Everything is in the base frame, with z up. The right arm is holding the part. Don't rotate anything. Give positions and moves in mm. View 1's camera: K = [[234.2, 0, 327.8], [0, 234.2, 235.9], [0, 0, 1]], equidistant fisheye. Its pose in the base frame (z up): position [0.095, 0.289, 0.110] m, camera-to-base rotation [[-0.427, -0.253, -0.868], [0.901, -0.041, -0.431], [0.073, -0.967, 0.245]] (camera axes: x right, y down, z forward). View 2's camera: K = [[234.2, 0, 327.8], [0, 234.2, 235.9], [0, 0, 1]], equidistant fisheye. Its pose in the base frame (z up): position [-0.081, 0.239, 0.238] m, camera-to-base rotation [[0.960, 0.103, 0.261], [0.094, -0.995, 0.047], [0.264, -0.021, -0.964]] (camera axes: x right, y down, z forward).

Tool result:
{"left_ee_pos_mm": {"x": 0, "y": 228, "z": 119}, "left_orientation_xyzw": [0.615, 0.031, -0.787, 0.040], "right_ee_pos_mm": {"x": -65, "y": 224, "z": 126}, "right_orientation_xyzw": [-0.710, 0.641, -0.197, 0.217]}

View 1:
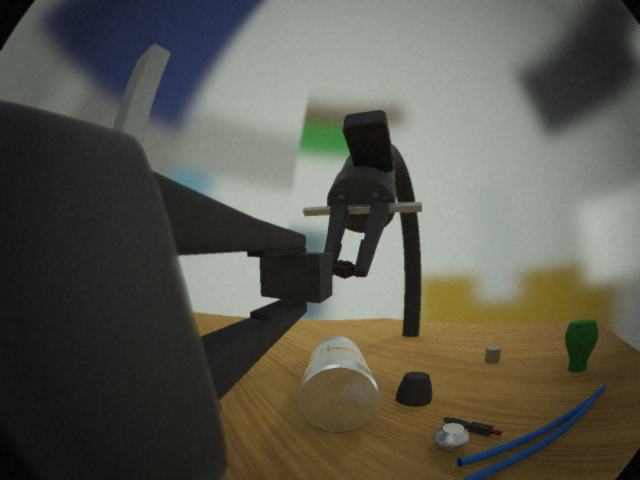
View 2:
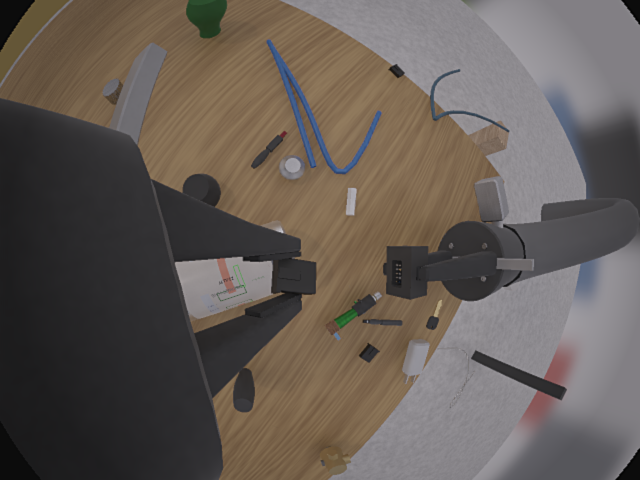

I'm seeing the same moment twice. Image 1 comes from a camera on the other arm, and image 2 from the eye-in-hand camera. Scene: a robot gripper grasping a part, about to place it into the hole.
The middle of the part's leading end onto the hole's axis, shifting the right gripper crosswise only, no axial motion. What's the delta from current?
{"x": 1, "y": -1, "z": 4}
